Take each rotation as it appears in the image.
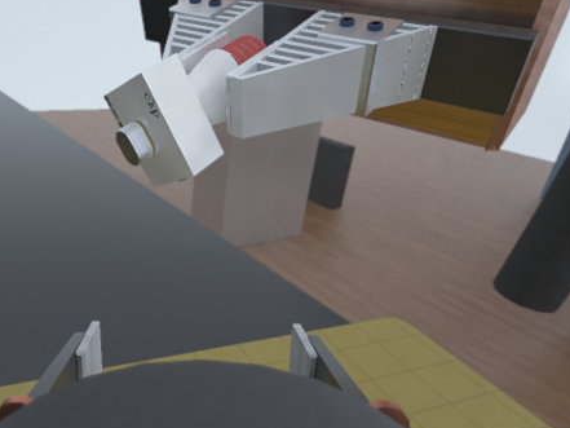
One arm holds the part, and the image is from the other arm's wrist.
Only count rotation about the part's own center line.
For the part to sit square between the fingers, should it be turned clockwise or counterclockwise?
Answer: Clockwise

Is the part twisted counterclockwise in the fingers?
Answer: Yes
